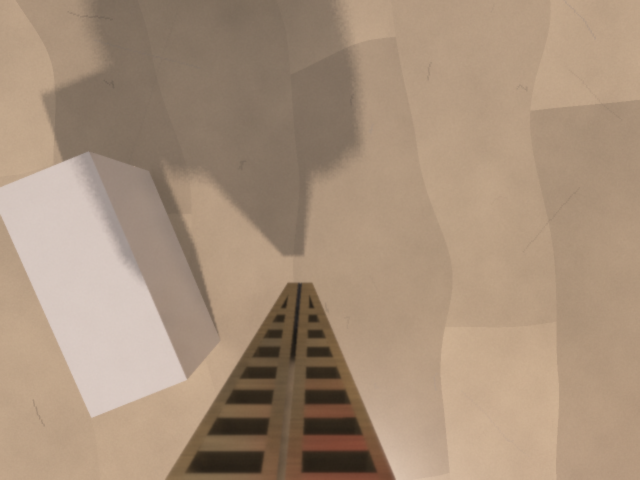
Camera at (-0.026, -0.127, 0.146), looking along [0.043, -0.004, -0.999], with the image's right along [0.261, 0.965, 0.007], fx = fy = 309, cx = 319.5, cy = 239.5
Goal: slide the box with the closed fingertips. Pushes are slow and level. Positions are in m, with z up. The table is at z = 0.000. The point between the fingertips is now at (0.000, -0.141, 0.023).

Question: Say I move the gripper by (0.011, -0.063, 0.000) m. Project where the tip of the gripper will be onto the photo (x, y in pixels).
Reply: (155, 365)

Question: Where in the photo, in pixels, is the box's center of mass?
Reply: (124, 278)

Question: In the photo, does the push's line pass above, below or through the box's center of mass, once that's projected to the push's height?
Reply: Below it

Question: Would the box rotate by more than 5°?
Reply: Yes.
